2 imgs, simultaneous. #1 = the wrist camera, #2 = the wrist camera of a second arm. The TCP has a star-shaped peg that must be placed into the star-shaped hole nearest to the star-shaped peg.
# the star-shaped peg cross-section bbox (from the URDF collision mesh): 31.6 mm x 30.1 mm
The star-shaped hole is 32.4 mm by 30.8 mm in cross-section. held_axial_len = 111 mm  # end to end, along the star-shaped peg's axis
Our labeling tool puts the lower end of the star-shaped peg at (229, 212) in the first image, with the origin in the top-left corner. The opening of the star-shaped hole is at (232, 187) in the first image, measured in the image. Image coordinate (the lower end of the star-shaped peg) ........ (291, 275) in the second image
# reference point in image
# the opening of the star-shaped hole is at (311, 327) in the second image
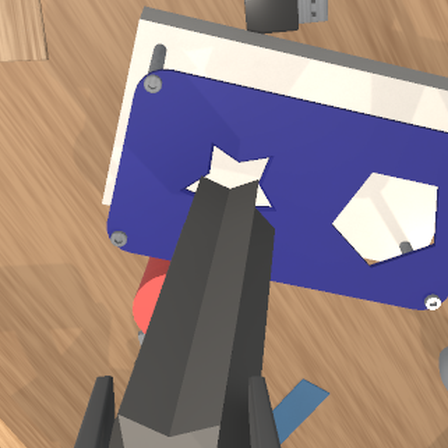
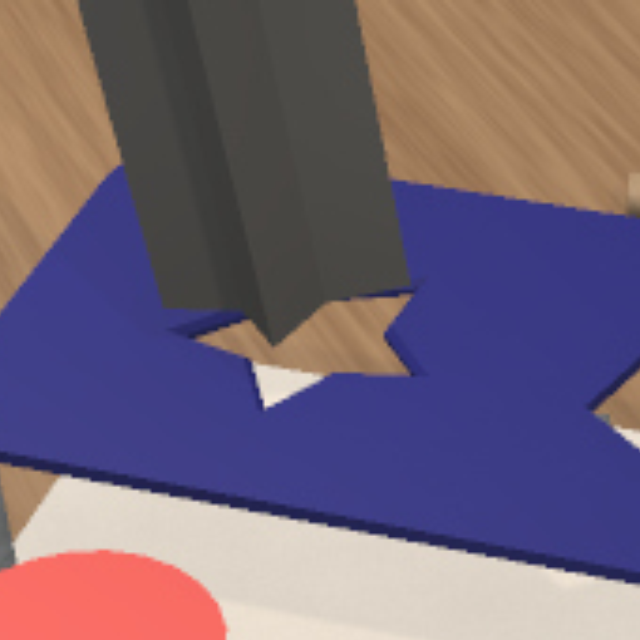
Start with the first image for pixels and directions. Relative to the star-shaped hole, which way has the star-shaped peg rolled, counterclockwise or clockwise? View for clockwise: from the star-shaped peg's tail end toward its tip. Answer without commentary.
Counterclockwise

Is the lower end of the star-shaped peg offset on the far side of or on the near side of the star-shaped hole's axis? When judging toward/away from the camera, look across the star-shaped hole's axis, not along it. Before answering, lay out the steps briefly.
The first image: tip at (229, 212), star-shaped hole at (232, 187)
The second image: tip at (291, 275), star-shaped hole at (311, 327)
Let g be the gap along the axis, d the offset away from the first image's camera, and s the offset to the right in the first image
s ≈ -1.6 mm
In the first image it looks 8.7 mm out along the axis: 0.46 g + 0.89 d + 0.01 s = 8.7
In the second image it looks 6.6 mm out along the axis: 0.83 g - 0.56 d - 0.05 s = 6.6
Solving: g = 10.7 mm, d = 4.3 mm
=> Far side

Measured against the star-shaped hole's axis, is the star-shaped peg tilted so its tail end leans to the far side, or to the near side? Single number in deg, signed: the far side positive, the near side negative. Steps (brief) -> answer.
If it were straight, the star-shaped peg would be seen about 30° from end-on
It's seen about 28° from end-on
Its tail end leans 30 - 28 = 2° to the near side, so its tip points to the far side
=> -2

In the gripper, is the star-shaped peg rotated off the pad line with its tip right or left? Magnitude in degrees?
8 degrees right
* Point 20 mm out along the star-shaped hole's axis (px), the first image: (234, 215)
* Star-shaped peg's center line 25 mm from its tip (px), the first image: (221, 249)
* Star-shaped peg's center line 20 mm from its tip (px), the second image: (256, 127)
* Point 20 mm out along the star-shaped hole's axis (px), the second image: (300, 190)
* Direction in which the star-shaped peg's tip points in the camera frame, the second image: [0.15, 0.69, 0.71]
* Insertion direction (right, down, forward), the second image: [0.01, 0.67, 0.74]
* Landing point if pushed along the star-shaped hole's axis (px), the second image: (297, 346)
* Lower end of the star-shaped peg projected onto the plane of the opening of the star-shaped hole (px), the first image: (228, 197)

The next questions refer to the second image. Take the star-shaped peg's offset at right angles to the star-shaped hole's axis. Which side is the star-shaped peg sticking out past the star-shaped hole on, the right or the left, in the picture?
left

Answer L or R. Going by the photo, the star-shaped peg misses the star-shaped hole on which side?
L
